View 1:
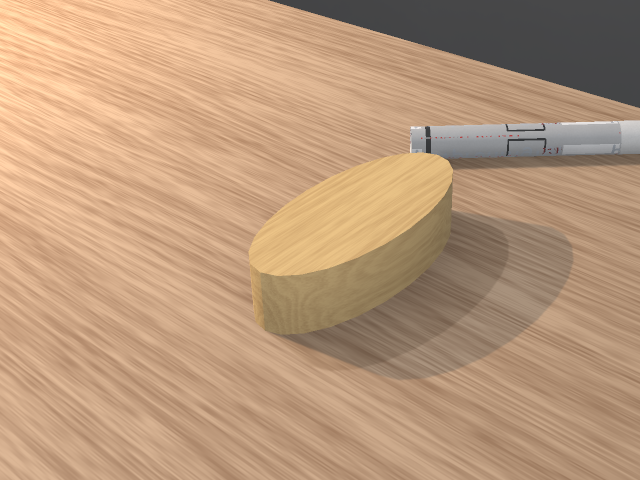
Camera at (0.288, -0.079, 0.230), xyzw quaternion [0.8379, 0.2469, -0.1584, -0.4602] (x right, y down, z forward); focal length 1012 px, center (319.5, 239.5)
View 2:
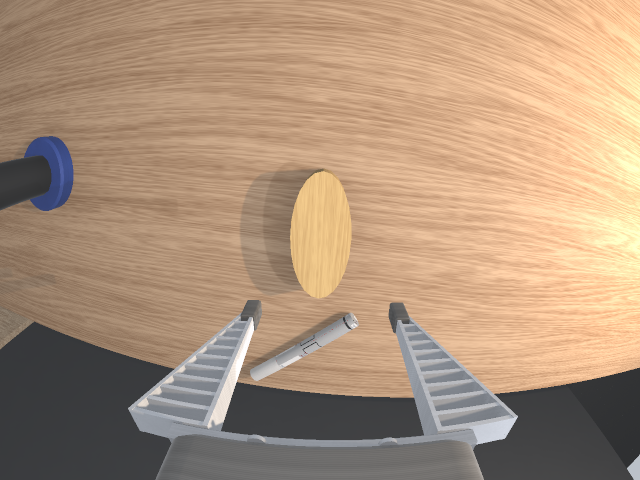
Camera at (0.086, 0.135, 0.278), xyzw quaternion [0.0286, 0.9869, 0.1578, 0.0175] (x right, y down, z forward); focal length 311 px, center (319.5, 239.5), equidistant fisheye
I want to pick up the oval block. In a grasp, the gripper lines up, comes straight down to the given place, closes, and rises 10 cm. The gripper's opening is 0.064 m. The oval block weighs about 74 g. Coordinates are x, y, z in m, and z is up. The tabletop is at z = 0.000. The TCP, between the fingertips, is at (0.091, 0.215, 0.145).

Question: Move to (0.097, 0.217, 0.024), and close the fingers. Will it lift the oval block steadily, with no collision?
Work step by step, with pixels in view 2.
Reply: Open fingertips: (283, 238) and (357, 239)
Their height above the table: 0.024 m
Way in: clear.
The fingers overlap it by 0.003 m from their tips.
Width at the pads: 0.051 m
Once gripped, the pads press on it head-on.
Weight: about 74 g
Center of mass: (321, 234), 0.001 m horizontally from the middle of where it's gripped
The pads can hold that.
Answer: Yes.

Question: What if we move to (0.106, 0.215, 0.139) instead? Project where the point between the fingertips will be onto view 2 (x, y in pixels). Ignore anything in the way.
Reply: (297, 305)

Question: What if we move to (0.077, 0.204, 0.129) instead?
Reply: (351, 275)

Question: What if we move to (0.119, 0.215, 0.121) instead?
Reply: (278, 289)

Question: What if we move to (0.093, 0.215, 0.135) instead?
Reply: (323, 300)
